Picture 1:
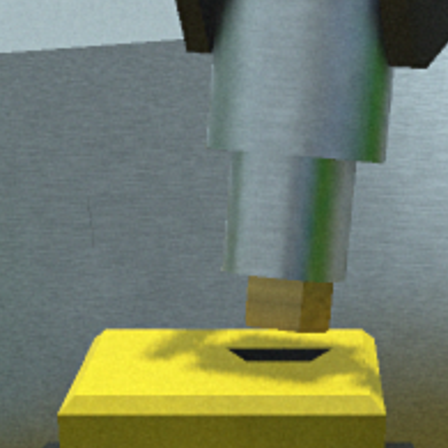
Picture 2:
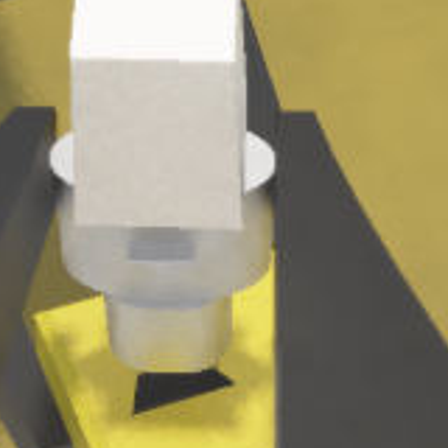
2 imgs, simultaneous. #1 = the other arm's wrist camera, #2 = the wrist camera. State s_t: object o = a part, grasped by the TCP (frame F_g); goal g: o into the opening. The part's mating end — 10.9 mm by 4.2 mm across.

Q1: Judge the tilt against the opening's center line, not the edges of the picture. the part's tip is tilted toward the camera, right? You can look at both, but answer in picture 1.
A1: yes

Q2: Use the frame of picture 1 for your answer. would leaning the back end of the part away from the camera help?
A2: no

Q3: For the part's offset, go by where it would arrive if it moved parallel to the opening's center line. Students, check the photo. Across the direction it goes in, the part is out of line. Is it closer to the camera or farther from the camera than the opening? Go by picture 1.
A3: Closer

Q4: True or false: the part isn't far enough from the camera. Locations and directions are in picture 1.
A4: True

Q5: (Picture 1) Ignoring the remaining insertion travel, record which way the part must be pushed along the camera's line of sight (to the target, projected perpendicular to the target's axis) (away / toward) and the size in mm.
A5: Away, 1.7 mm

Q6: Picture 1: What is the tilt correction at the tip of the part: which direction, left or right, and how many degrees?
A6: Right, 5°
